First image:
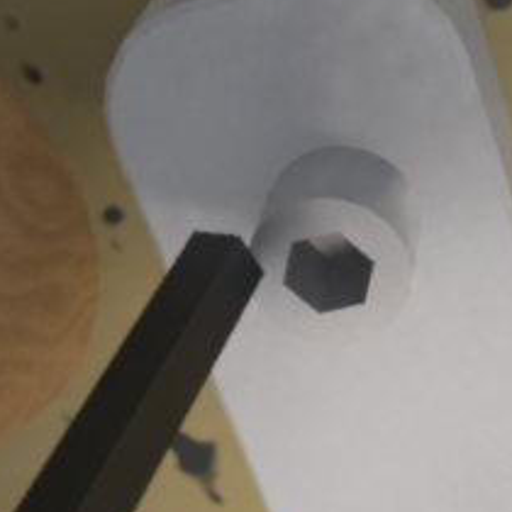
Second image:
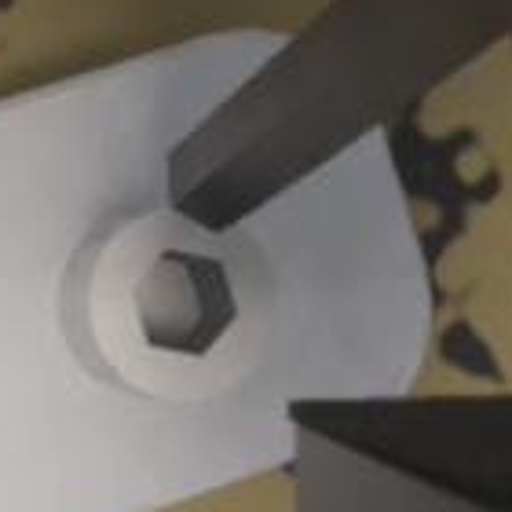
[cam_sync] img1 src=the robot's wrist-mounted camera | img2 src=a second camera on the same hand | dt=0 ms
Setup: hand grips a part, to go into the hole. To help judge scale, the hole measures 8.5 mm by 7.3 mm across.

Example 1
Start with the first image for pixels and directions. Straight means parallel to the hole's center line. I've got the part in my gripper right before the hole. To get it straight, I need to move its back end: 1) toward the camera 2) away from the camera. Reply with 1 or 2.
1
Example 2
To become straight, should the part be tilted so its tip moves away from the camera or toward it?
It should be tilted so its tip moves away from the camera.
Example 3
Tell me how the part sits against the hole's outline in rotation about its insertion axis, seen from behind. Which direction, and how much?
Clockwise, 17 degrees
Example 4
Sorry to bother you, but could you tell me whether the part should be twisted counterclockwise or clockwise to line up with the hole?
Counterclockwise
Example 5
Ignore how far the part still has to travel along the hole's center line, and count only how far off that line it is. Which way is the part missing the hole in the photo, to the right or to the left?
It's missing it to the left.
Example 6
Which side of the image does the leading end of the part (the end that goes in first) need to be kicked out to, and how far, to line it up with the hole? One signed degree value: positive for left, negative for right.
6°
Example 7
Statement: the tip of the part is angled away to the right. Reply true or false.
true
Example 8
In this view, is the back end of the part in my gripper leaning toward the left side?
Yes
